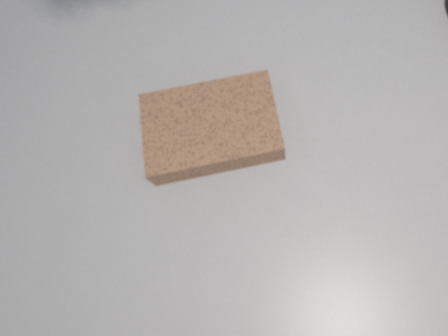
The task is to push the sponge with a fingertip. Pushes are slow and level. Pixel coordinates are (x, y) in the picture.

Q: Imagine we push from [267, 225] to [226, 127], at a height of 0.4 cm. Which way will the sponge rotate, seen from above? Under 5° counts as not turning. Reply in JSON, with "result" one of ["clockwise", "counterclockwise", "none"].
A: {"result": "counterclockwise"}
